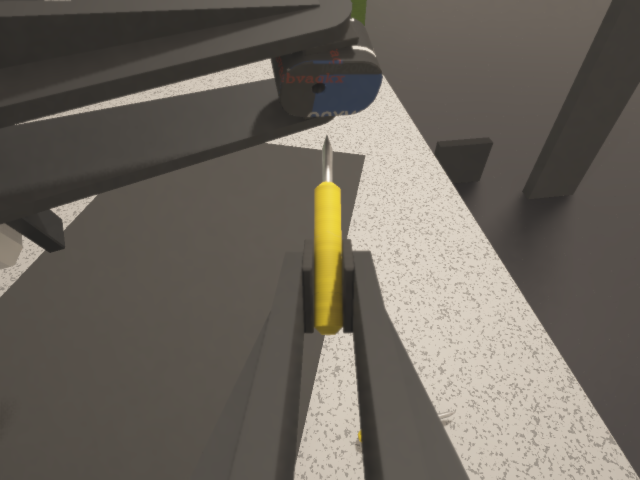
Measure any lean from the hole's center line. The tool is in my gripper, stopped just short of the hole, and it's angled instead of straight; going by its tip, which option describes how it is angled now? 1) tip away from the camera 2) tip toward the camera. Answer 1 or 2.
2

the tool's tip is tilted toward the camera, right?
yes

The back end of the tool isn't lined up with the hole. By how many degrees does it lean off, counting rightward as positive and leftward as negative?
-13°

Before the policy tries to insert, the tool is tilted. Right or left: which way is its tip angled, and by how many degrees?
Right, 13 degrees

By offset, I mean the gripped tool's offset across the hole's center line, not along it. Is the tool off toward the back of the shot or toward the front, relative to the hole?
Toward the back

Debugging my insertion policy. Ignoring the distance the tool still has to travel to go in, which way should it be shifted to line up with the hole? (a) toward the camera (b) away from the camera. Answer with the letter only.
a

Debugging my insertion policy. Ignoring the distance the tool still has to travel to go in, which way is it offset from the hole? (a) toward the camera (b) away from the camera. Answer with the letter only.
b
